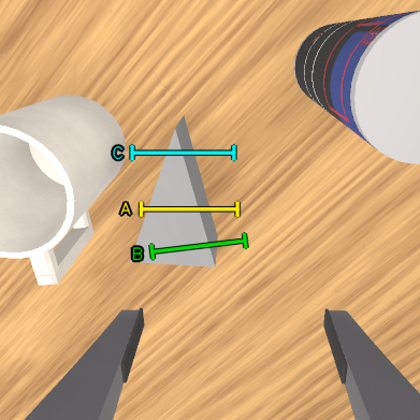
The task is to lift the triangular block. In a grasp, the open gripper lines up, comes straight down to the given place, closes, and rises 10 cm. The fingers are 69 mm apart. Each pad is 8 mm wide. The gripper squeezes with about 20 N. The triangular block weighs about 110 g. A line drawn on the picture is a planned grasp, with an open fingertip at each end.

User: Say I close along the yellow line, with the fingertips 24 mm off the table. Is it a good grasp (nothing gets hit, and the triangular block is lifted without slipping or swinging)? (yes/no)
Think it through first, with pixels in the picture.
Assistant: Open fingertips: [141, 209] and [237, 209]
Way in: clear.
The fingers overlap it by 18 mm from their tips.
Width at the pads: 40 mm
Once gripped, the pads press on it about 15° from head-on.
Weight: about 110 g
Center of mass: [177, 209], 2 mm horizontally from the middle of where it's gripped
The pads can hold that.
Answer: yes
